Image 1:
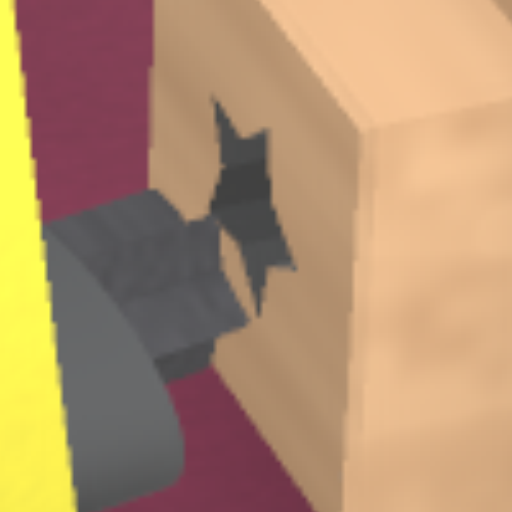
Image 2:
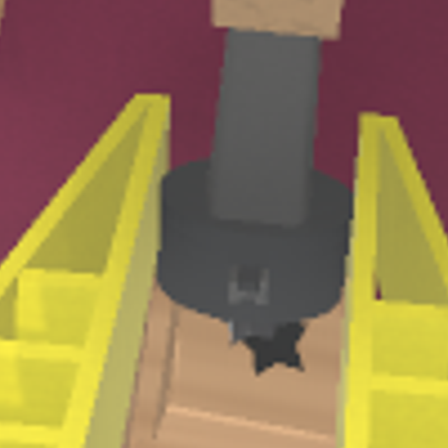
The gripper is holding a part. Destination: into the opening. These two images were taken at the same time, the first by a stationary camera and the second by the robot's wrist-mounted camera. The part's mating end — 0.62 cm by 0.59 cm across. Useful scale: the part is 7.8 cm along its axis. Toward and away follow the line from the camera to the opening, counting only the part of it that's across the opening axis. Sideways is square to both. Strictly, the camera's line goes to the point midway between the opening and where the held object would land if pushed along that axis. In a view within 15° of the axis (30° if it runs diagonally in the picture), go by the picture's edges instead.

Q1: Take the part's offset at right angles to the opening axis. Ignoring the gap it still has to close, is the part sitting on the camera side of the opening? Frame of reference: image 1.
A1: Yes

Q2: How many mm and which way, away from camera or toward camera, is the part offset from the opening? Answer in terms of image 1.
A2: 3 mm toward the camera.

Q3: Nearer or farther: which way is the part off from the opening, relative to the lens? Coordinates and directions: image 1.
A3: Nearer

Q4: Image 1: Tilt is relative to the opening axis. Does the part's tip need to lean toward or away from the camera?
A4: It needs to lean toward the camera.

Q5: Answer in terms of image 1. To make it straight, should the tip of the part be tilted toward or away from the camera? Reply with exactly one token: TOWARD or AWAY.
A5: TOWARD

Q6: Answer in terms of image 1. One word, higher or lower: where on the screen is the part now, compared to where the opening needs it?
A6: lower

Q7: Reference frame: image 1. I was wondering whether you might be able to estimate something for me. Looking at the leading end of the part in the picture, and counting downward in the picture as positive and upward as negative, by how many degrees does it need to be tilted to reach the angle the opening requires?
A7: +6°

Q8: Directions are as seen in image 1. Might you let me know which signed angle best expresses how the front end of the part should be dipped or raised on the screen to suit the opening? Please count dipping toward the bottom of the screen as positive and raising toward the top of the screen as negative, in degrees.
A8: +6°
